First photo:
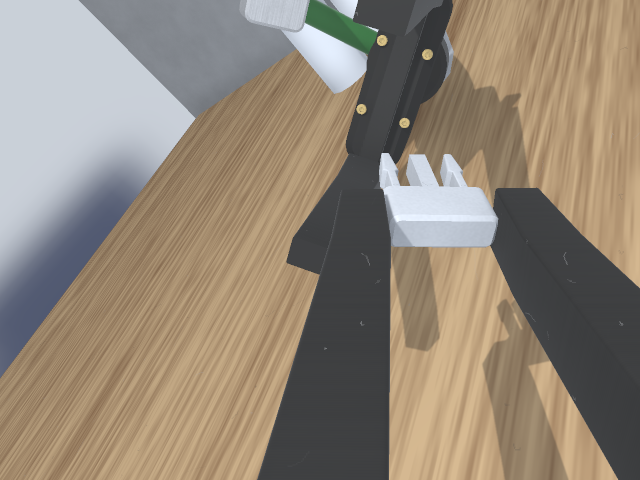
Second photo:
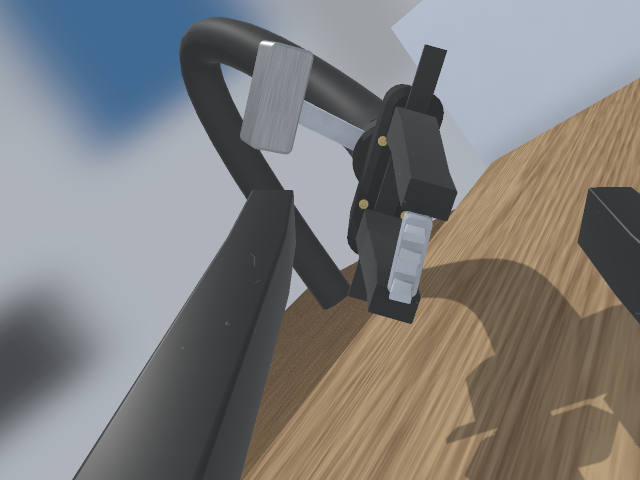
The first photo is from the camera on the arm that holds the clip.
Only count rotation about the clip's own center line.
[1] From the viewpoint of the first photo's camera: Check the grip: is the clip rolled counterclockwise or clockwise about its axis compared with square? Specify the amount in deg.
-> Clockwise, 5°
